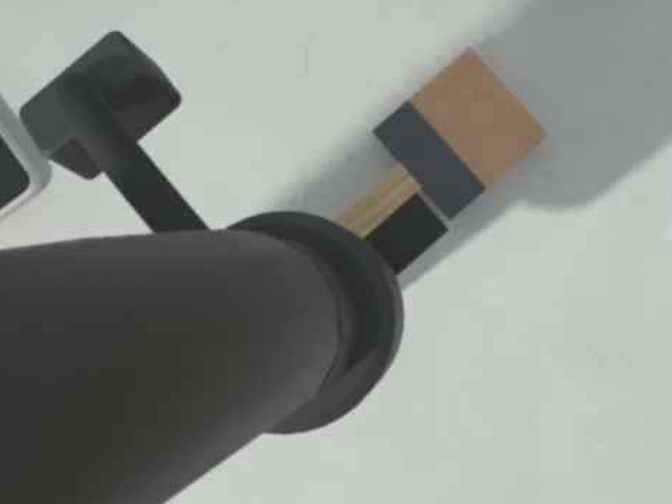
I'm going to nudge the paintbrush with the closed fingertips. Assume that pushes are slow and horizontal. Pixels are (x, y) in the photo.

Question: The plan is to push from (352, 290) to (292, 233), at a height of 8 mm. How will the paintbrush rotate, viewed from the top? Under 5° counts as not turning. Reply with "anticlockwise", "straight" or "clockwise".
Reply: clockwise
